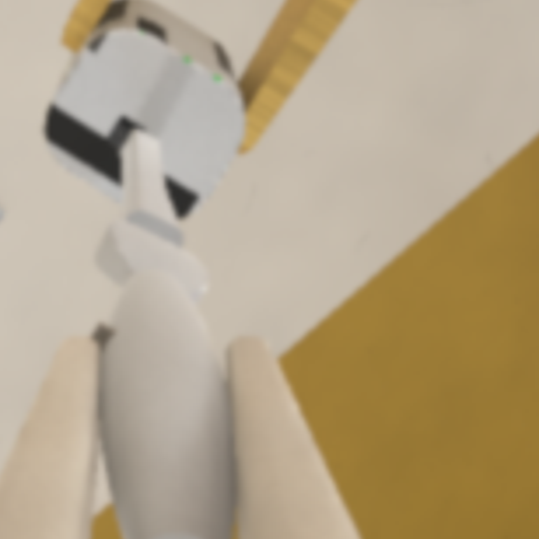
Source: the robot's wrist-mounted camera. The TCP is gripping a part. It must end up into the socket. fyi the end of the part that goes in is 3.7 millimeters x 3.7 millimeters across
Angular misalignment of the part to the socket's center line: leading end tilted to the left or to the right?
Left
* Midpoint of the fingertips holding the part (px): (164, 382)
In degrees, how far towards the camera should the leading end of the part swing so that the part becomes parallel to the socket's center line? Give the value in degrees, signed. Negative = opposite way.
-5
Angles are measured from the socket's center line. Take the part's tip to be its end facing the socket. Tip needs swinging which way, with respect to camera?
Away from the camera.
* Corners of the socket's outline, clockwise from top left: (121, 113), (147, 129), (131, 156), (105, 139)
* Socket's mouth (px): (126, 134)
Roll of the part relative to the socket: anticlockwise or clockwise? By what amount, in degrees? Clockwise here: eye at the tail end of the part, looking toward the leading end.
Unclear from this view: probably between 13 degrees clockwise and 16 degrees anticlockwise. I'd look again from closer, or from another side.
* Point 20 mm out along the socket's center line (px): (120, 183)
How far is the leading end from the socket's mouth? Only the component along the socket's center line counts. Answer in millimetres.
Can't tell exactly when looking along the axis: probably 0 to 11 mm. A look from the side would settle it.
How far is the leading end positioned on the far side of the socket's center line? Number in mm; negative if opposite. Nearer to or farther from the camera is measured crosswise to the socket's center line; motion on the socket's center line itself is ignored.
+1
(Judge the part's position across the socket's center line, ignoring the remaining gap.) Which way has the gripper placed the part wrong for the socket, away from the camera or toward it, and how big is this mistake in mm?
Away from the camera, 1 mm.
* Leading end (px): (140, 146)
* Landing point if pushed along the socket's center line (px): (140, 143)
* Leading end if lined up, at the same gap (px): (126, 137)
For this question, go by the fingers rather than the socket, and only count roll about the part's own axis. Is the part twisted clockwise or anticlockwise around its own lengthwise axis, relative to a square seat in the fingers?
Clockwise
